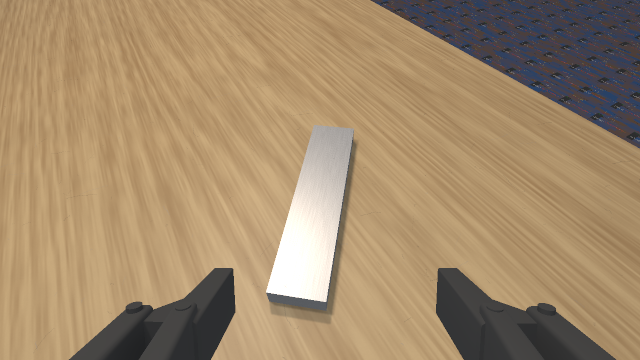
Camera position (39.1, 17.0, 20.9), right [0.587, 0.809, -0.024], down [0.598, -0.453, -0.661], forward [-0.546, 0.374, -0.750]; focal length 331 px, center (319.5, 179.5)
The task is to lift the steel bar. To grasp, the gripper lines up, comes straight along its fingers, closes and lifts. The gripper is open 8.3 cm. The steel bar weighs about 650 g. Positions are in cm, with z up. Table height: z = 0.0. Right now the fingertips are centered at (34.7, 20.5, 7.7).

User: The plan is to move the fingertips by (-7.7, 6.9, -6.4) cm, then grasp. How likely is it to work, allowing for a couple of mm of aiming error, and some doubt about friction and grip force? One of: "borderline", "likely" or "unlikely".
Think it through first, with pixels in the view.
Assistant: Open fingertips: (289, 193) and (398, 192)
Their height above the table: 1.3 cm
Way in: clear.
The fingers overlap it by 1.3 cm from their tips.
Width at the pads: 3.6 cm
Once gripped, the pads press on it head-on.
Weight: about 650 g
Center of mass: (318, 200)
The pads can hold that.
Answer: likely

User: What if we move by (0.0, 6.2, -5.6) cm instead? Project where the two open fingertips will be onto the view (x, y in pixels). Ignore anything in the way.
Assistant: (347, 269) and (484, 269)

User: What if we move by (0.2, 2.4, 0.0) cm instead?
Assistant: (286, 262) and (477, 262)

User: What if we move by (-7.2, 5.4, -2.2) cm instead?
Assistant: (267, 169) and (397, 168)

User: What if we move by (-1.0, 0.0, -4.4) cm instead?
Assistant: (243, 309) and (401, 310)

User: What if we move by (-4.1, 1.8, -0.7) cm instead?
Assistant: (234, 214) and (395, 213)

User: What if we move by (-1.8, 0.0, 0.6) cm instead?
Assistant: (212, 251) and (406, 251)

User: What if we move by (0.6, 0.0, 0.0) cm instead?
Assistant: (240, 302) and (448, 302)
